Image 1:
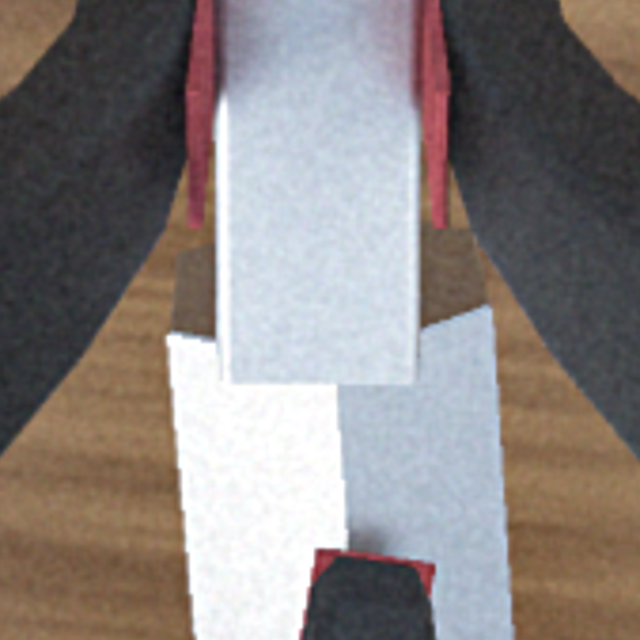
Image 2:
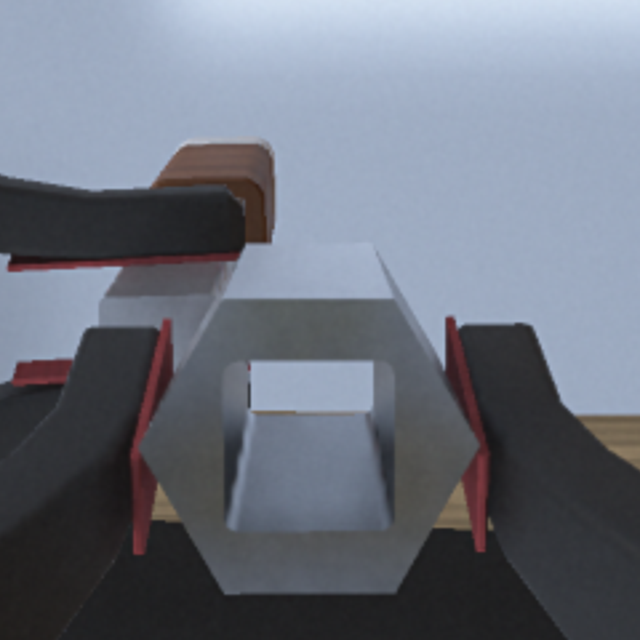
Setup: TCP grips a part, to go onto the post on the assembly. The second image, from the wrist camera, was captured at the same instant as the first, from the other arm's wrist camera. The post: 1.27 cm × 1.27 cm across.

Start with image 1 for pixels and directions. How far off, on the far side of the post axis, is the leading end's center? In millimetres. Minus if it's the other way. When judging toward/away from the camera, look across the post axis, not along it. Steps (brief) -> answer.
Image 1: leading end at (327, 277), post at (318, 336)
Image 2: leading end at (310, 351), post at (160, 354)
Let g be the gap along the axis, d the offset away from image 1's camera, and s the offset to the right in image 1
s ≈ 0.7 mm
In image 1 it looks -4.1 mm out along the axis: 0.89 g - 0.45 d = -4.1
In image 2 it looks 14.5 mm across the axis (right is positive): 0.92 d - 0.39 s = 14.5
Solving: g = 3.5 mm, d = 16.1 mm
So: 16.1

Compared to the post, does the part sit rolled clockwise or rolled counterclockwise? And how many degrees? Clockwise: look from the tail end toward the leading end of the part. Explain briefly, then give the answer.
Across its leading end, its midline runs from (172, 289) to (483, 265)
Matched to the post, that would run from (172, 288) to (483, 266)
So it's rolled about 1° clockwise
So: 1° clockwise

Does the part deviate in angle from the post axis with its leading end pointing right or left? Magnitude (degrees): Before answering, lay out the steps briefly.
Leading end at (327, 277)
20 mm back along its center line: (347, 530)
If it were straight, that would be at (327, 530)
The difference has a component of 19.7 px right
At about 13.41 px/mm, that's 19.7 / 13.41 = 1.5 mm
Its tail end leans asin(1.5 / 20) = 4° that way, so its leading end points left
So: 4° left

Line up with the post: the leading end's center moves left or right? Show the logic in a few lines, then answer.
Leading end at (327, 277), post at (318, 336)
Gap along the axis ≈ 3.5 mm
Pushed straight on, it lands at (327, 232)
Its miss has a component of 9.8 px right
Scale that way ≈ 14.49 px/mm
Offset = 9.8 / 14.49 = 0.7 mm
So: left

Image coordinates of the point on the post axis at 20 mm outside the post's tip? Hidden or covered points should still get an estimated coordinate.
(318, 616)

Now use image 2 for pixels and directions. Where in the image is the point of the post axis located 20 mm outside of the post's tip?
(139, 407)

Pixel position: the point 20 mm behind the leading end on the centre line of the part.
(309, 390)

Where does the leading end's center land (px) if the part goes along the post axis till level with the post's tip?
(309, 343)

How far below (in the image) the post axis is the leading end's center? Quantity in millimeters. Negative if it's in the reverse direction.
-1.1

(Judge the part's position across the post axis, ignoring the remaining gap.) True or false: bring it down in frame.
True
